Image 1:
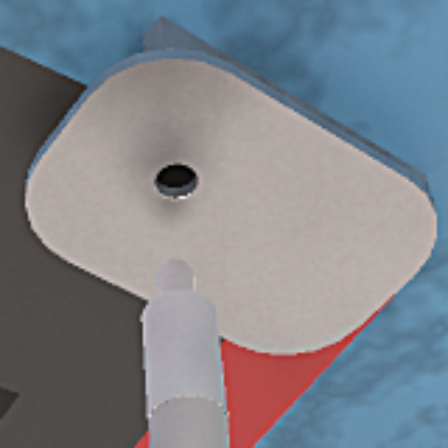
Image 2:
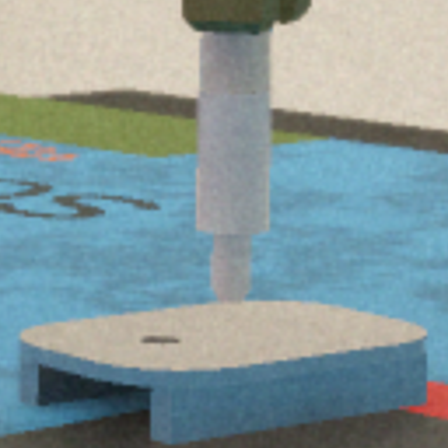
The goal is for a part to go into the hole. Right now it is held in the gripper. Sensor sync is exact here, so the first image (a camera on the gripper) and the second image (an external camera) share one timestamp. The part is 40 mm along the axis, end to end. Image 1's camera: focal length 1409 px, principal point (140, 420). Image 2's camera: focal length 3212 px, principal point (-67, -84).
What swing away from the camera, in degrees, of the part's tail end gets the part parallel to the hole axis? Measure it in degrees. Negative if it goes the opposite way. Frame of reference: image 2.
0.0

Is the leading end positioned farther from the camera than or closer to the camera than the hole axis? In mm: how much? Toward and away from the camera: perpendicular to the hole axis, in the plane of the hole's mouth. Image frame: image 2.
2 mm closer

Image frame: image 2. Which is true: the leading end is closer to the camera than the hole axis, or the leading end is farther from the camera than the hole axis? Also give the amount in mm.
2 mm closer
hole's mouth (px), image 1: (176, 182)
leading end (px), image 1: (175, 267)
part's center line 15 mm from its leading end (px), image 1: (184, 373)
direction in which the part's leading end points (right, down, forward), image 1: [-0.04, -0.74, 0.67]
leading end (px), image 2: (230, 300)
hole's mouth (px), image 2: (160, 339)
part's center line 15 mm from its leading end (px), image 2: (233, 152)
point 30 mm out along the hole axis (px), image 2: (165, 44)
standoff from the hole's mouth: 5 mm
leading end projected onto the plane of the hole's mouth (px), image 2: (230, 345)
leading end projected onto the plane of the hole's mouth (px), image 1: (172, 238)
